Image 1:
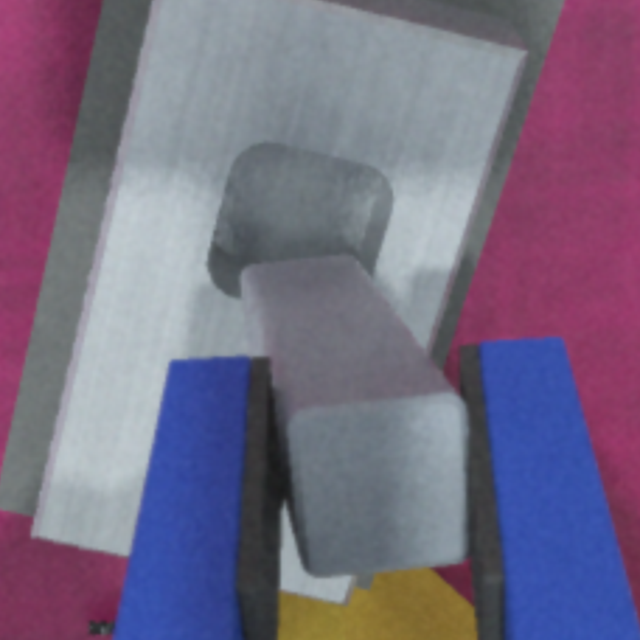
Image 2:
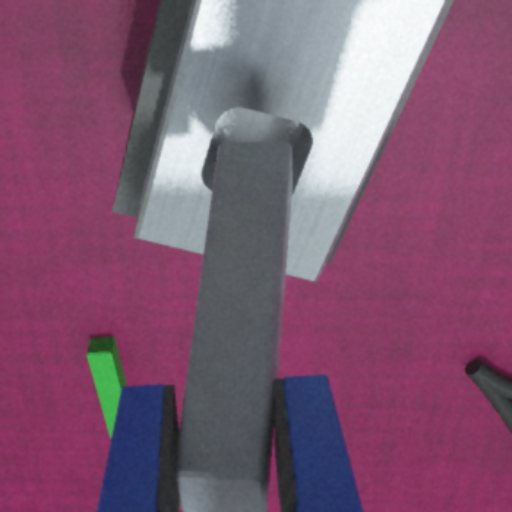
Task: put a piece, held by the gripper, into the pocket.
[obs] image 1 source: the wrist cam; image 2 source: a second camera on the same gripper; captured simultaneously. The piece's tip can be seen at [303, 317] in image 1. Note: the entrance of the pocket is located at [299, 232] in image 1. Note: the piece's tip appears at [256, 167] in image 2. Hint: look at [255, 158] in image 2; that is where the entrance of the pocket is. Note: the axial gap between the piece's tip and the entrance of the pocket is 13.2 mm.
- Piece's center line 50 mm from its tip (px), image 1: [350, 418]
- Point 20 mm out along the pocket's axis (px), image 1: [305, 291]
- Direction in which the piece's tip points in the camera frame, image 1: [-0.02, -0.26, 0.97]
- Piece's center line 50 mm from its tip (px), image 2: [233, 375]
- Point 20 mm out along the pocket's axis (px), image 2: [254, 213]
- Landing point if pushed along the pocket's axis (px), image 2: [257, 133]
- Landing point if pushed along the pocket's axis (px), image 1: [299, 277]
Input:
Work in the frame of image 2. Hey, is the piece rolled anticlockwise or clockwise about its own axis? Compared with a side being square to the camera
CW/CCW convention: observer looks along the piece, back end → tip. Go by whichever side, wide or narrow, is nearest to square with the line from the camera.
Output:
Anticlockwise
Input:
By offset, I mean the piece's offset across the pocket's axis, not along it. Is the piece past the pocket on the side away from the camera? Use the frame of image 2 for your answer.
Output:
No
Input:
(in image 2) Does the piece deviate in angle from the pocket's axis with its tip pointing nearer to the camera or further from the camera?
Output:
Nearer
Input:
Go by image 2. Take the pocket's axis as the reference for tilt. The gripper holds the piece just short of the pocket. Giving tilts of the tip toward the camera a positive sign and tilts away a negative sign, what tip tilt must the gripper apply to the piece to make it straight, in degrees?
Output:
-11.2°
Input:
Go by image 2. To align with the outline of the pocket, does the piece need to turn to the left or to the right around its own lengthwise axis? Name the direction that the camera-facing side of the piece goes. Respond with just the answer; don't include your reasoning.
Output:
Right
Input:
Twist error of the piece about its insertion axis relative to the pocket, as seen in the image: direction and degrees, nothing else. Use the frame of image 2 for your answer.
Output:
counterclockwise 19.5°
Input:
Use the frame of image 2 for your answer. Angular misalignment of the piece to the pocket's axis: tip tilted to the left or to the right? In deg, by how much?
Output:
Right, 3.0°
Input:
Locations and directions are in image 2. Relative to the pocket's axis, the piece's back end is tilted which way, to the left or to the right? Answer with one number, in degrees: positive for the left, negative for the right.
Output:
3.0
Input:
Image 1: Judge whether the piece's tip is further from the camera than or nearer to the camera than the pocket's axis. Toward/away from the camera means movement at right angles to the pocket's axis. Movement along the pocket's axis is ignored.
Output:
Further
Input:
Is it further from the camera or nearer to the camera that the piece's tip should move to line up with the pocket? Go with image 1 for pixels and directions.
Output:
Nearer
